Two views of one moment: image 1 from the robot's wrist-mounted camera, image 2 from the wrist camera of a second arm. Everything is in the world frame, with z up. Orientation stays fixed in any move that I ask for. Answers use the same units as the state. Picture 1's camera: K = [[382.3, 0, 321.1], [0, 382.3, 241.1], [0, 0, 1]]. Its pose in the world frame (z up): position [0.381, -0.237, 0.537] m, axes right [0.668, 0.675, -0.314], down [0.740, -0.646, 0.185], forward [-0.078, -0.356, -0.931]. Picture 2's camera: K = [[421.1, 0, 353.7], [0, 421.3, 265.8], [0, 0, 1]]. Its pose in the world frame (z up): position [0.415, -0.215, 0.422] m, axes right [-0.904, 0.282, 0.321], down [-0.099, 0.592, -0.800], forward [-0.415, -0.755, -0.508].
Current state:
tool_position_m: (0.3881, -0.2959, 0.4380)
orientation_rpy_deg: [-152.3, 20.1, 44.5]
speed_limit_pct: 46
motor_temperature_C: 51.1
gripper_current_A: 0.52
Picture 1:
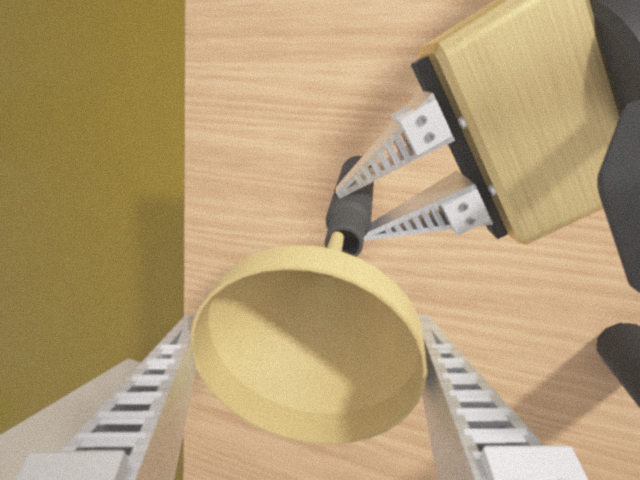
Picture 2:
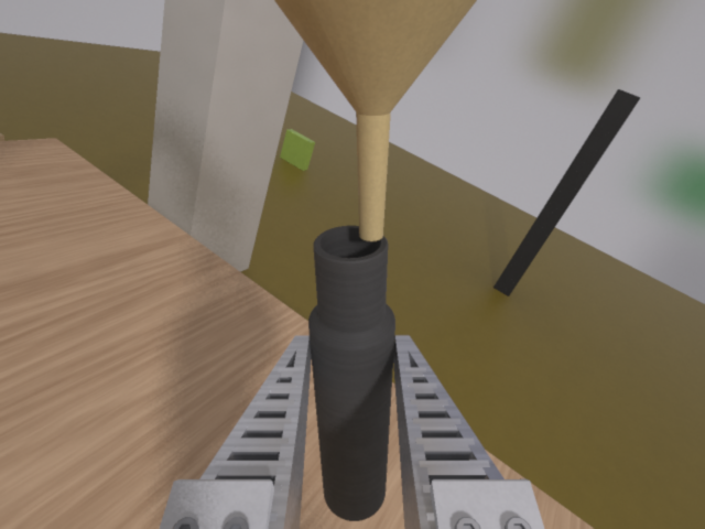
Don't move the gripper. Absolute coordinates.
(0.3881, -0.2959, 0.4380)

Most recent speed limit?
46%

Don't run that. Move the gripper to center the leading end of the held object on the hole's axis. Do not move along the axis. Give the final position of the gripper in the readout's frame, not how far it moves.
(0.3925, -0.2968, 0.4364)
